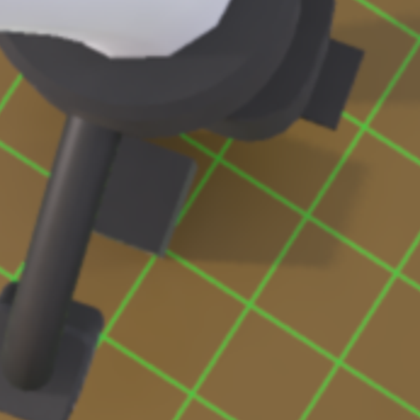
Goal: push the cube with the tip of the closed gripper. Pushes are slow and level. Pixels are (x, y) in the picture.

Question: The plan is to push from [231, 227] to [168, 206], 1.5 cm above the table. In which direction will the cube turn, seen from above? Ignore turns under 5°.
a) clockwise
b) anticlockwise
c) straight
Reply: c
